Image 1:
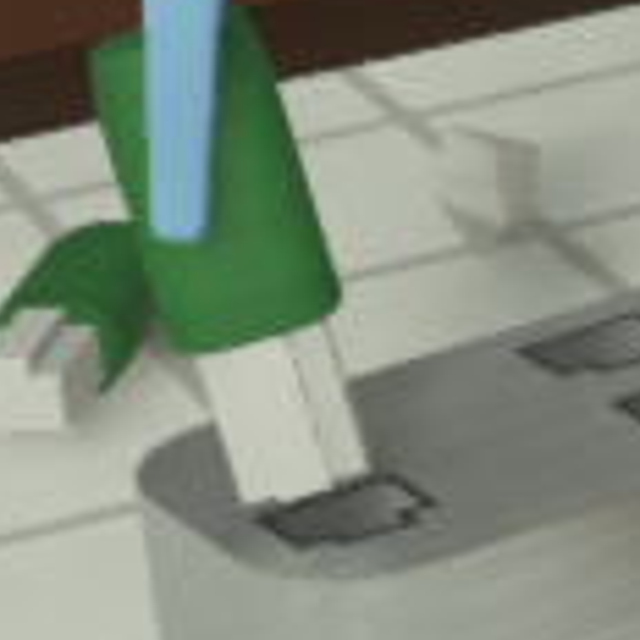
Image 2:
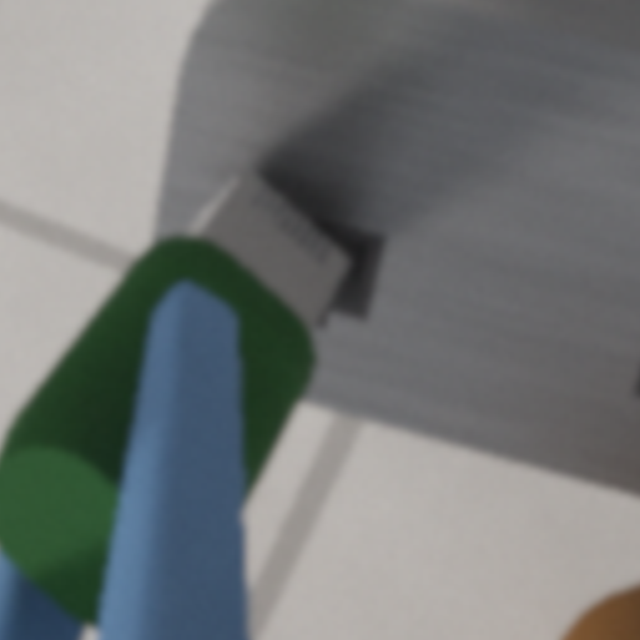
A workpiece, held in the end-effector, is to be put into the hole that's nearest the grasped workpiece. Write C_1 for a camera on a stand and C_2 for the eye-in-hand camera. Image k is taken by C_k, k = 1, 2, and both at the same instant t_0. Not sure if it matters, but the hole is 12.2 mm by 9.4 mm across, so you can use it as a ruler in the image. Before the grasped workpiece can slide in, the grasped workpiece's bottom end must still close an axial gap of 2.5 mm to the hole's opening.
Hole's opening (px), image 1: (345, 511)
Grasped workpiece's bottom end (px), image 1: (307, 479)
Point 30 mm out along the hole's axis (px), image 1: (303, 204)
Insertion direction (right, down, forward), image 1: [0.08, 0.92, 0.38]
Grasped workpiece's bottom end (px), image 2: (275, 236)
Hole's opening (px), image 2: (294, 256)
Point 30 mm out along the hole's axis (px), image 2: (204, 517)
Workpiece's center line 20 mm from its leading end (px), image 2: (199, 356)
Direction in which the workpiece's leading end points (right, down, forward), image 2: [0.26, -0.28, 0.93]
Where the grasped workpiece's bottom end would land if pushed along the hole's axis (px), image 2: (282, 218)
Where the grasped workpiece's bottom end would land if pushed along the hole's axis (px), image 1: (310, 504)
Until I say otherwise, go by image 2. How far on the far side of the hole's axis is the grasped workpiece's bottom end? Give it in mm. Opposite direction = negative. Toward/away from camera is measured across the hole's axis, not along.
-3.5
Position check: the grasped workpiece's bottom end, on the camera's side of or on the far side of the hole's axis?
Camera's side
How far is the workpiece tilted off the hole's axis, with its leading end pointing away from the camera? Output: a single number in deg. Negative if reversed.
9.8
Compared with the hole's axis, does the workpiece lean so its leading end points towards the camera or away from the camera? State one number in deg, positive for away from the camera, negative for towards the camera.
9.8
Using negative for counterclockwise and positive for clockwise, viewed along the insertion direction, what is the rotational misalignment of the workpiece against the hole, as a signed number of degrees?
+27.1°
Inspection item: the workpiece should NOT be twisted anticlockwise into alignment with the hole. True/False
False
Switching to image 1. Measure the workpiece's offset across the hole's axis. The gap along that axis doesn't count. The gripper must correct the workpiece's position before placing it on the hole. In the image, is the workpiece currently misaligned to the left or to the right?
To the left
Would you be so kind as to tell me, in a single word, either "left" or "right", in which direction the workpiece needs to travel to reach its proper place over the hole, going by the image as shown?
right
